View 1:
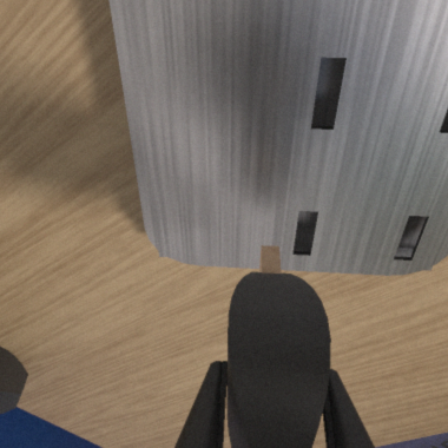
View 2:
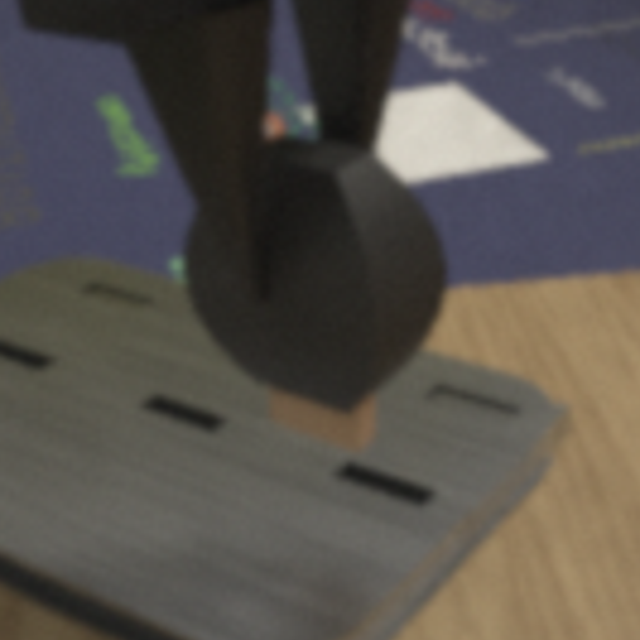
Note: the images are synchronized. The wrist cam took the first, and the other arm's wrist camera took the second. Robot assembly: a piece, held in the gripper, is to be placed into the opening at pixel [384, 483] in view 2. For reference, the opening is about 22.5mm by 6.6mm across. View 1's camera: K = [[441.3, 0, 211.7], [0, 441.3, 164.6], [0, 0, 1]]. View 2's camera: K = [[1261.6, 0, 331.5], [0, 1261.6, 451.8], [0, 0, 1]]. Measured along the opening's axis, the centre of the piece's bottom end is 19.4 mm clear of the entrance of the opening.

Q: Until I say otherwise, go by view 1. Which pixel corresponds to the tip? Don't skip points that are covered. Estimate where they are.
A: (267, 267)
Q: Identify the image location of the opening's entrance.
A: (305, 234)
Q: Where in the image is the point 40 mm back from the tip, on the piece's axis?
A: (273, 397)
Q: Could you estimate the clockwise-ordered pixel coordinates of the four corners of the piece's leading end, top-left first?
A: (261, 245), (278, 246), (273, 287), (258, 286)
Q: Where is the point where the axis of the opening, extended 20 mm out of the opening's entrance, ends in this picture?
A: (310, 280)
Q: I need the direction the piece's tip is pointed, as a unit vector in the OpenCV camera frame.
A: [0.07, -0.62, 0.78]
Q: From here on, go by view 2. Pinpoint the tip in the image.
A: (322, 431)
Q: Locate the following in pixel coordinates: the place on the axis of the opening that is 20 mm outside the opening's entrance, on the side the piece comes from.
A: (381, 402)
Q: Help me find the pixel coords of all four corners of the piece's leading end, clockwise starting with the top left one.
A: (273, 422), (289, 411), (373, 439), (358, 452)
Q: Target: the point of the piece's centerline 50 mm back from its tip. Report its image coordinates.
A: (308, 188)
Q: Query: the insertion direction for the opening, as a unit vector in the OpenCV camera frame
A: [0.06, 0.83, 0.56]
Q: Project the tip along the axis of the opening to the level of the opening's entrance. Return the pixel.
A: (329, 510)
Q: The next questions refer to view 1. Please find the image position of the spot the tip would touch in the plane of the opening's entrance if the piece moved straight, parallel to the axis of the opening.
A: (266, 223)
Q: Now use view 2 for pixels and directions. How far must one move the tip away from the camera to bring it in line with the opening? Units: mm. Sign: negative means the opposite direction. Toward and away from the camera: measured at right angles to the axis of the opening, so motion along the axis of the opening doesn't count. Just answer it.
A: 8.4
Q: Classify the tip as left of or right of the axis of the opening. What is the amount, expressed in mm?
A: Left, 11.8 mm
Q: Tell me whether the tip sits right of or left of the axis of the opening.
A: Left
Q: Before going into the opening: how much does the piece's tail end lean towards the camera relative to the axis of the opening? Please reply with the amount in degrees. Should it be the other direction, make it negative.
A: 0
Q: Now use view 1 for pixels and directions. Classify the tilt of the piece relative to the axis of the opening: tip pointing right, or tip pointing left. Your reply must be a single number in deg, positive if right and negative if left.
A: -1
